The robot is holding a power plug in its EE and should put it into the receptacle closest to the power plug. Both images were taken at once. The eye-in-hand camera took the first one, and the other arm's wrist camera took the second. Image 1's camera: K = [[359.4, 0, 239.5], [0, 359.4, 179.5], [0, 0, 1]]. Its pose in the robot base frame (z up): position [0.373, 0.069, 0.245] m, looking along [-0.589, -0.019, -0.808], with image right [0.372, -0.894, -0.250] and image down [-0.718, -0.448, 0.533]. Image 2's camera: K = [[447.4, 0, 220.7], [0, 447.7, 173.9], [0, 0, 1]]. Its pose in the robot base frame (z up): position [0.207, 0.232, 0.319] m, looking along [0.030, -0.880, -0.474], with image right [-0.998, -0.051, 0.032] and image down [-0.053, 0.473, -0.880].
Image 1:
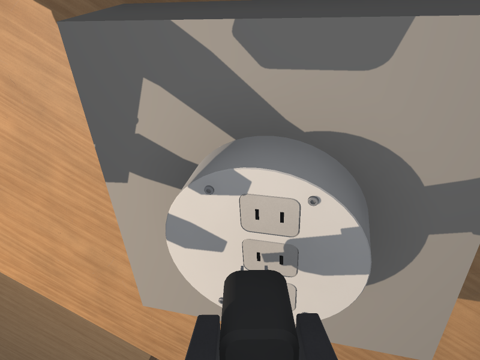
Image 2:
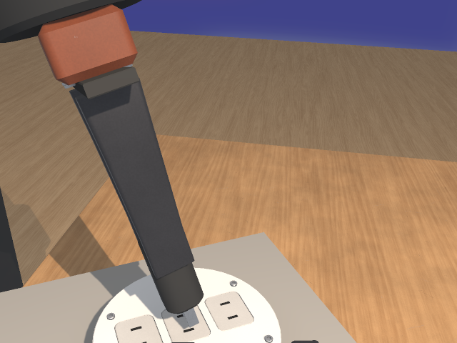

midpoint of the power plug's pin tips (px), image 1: (254, 270)
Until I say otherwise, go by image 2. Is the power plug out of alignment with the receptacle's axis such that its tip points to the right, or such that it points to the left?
right
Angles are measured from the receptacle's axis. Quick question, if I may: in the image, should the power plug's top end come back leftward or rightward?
It should come back 18° rightward.
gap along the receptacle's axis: 0.90 cm
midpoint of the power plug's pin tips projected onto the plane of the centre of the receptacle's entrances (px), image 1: (257, 258)
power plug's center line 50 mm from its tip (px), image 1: (258, 339)
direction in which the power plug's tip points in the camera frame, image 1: [0.00, -0.32, 0.95]
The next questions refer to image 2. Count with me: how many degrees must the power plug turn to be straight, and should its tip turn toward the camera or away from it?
10 degrees, away from the camera.
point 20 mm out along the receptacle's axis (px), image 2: (185, 298)
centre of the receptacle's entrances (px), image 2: (185, 322)
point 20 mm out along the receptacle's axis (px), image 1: (262, 286)
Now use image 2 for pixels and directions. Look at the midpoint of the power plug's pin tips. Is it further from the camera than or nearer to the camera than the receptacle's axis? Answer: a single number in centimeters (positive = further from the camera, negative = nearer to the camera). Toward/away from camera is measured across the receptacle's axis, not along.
-0.61
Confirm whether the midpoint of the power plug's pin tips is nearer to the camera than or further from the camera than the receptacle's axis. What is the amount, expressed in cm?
nearer, 0.61 cm
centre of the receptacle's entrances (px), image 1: (269, 258)
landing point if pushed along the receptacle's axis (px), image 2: (191, 330)
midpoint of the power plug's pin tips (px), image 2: (191, 319)
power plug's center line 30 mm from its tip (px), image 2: (175, 278)
